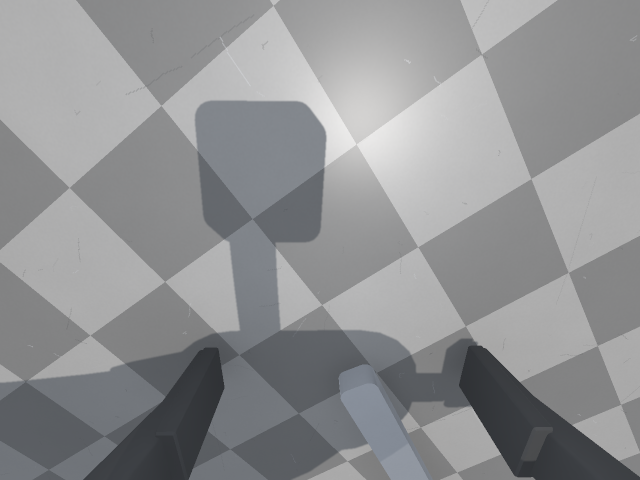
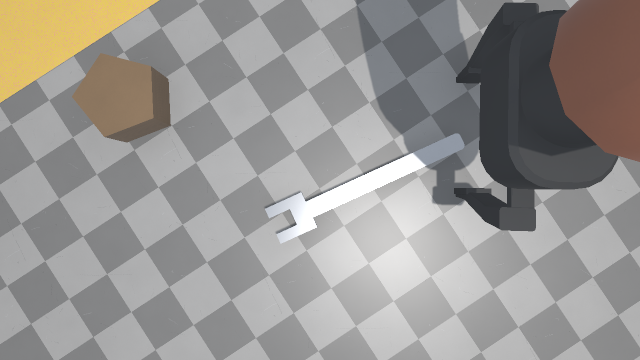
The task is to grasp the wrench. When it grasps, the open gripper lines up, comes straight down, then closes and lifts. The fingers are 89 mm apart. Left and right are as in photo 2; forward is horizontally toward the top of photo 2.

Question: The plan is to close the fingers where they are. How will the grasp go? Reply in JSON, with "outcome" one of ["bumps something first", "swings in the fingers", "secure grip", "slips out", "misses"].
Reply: {"outcome": "slips out"}
